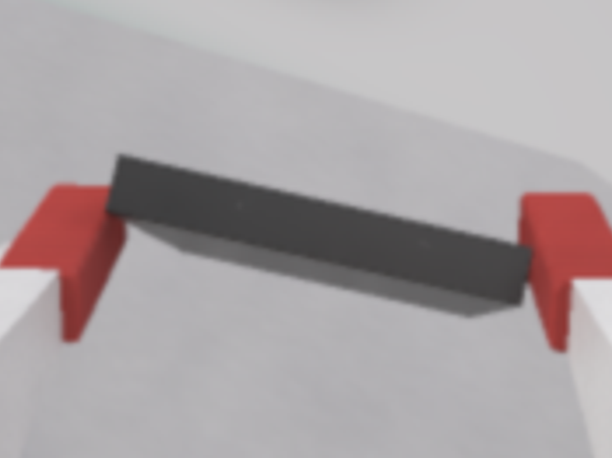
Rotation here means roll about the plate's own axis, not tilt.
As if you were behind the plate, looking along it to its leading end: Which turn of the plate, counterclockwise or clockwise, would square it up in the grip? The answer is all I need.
Counterclockwise
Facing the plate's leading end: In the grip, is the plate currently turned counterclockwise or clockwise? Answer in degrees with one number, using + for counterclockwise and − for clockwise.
12
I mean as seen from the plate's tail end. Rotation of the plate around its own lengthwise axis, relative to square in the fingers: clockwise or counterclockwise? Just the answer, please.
Clockwise
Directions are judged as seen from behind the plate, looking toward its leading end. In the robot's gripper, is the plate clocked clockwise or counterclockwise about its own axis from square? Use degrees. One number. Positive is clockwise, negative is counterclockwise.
12
